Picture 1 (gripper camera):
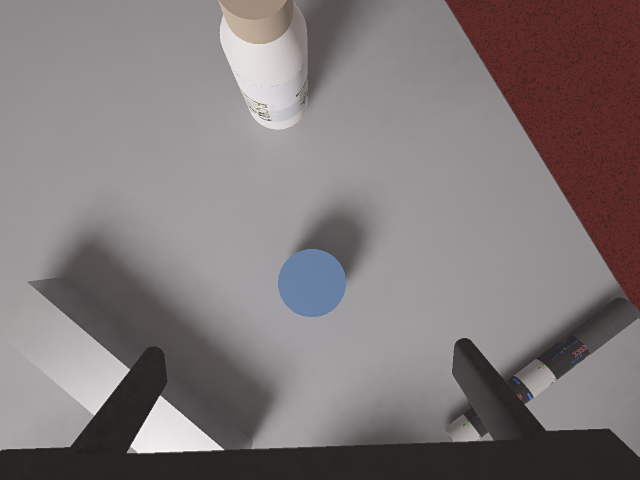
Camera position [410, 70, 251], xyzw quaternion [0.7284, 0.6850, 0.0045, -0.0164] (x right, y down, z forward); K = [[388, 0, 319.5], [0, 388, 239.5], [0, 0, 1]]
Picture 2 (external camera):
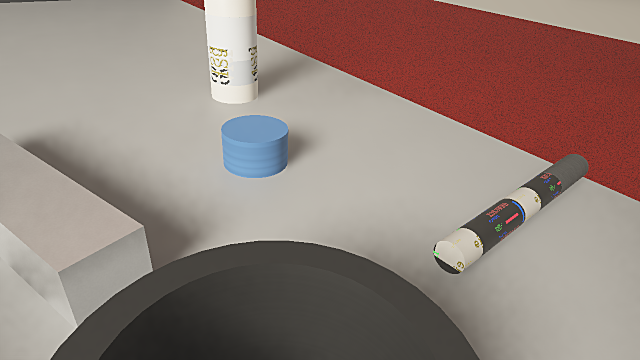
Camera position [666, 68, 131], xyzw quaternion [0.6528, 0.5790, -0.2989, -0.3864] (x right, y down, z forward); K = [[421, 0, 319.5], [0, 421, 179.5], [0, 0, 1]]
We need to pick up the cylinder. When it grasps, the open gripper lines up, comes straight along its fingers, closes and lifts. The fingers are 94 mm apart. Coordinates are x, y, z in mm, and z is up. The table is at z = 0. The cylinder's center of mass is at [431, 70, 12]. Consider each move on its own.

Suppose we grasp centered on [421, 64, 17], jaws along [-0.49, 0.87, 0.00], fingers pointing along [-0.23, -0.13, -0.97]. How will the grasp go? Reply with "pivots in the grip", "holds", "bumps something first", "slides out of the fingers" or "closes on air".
holds

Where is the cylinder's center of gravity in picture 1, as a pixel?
[311, 281]

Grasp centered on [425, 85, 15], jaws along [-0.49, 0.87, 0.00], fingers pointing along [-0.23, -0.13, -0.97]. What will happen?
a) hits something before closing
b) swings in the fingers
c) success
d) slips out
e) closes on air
c

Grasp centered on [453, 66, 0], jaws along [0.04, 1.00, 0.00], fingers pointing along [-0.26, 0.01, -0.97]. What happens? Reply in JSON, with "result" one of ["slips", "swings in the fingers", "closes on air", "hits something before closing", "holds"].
{"result": "hits something before closing"}

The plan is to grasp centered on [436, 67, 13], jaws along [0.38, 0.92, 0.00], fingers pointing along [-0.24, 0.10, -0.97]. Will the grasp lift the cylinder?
Yes

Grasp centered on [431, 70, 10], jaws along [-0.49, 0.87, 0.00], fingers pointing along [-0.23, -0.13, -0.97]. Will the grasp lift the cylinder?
Yes

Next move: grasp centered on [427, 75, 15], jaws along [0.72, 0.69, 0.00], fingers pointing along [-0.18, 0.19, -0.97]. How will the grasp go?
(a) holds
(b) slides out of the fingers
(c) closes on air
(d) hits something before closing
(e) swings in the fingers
a

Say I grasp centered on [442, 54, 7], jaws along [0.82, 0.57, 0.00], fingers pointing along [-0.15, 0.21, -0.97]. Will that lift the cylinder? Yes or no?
No

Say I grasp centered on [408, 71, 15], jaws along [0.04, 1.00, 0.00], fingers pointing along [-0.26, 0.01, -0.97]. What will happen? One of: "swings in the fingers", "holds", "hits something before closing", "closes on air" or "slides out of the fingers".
slides out of the fingers

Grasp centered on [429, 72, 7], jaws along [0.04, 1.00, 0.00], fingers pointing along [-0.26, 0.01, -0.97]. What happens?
It's held firmly, and lifts cleanly.
